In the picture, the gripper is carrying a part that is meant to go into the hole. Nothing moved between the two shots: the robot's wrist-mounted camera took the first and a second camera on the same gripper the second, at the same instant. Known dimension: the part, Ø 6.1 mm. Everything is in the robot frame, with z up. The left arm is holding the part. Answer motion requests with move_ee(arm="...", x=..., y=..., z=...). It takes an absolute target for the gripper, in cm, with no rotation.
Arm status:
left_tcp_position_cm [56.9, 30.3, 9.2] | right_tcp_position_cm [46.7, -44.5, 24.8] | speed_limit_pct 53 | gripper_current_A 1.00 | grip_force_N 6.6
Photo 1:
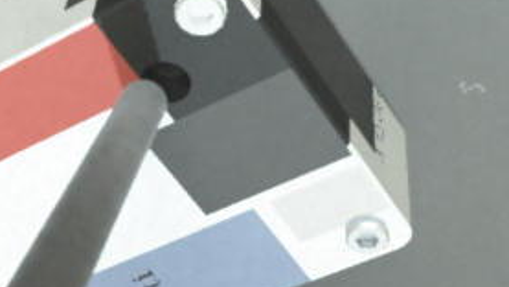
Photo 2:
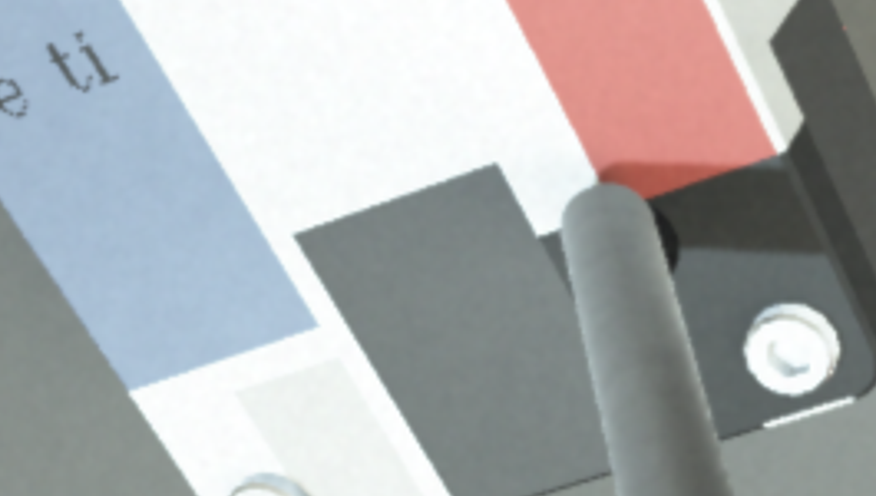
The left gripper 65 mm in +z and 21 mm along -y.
move_ee(arm="left", x=56.9, y=28.2, z=15.7)
